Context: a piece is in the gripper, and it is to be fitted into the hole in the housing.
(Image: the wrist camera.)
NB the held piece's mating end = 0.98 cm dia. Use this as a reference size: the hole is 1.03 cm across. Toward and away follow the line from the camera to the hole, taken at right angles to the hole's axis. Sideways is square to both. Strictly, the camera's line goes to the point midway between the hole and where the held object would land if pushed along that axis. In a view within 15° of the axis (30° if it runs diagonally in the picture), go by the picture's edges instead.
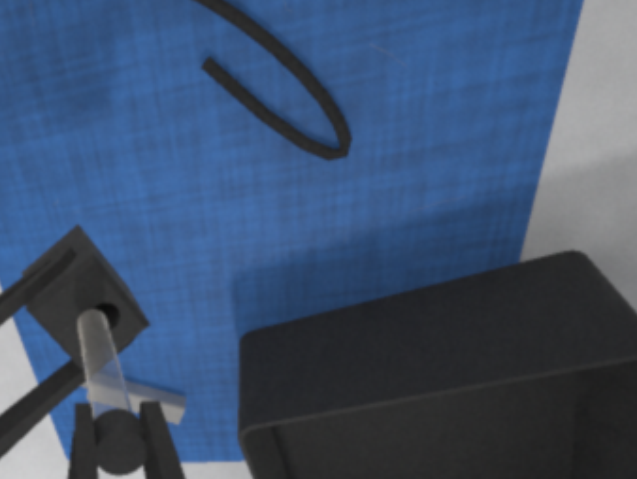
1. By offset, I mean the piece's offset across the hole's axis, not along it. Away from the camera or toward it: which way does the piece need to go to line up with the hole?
away

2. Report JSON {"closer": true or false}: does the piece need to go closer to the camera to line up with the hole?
{"closer": false}

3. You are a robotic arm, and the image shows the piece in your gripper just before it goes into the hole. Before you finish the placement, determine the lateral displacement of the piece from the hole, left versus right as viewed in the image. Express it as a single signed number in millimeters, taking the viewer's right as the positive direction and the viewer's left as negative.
-4.7 mm

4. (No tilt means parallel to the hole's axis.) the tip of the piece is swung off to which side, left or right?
right
